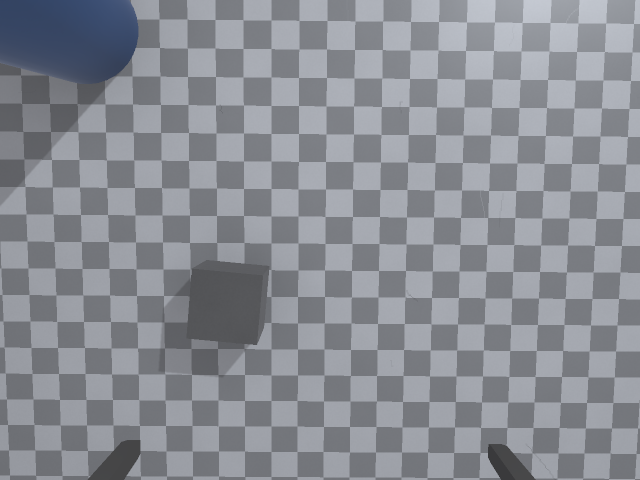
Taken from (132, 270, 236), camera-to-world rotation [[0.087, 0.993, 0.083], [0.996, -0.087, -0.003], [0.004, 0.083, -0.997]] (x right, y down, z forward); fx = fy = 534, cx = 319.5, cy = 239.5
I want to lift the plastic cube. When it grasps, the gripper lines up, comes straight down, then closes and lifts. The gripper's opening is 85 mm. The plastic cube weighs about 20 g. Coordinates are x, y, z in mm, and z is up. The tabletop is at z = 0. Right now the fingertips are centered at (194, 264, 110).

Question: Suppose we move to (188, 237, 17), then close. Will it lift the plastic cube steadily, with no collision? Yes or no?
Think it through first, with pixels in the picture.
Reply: Open fingertips: (148, 335) and (351, 337)
Their height above the table: 17 mm
Way in: clear.
The fingers overlap it by 11 mm from their tips.
They only catch its edge, so the first finger pushes it aside.
Answer: No

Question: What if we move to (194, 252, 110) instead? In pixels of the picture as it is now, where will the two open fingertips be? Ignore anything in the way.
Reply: (90, 450) and (438, 454)
